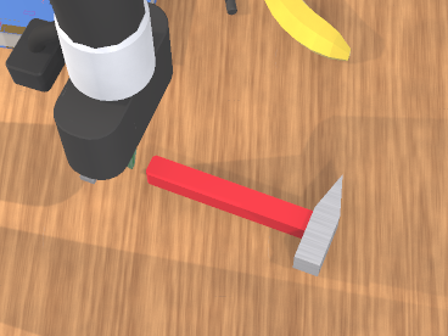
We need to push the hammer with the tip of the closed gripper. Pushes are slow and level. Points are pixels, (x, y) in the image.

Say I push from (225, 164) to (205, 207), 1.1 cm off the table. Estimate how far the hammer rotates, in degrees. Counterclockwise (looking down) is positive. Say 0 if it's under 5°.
18
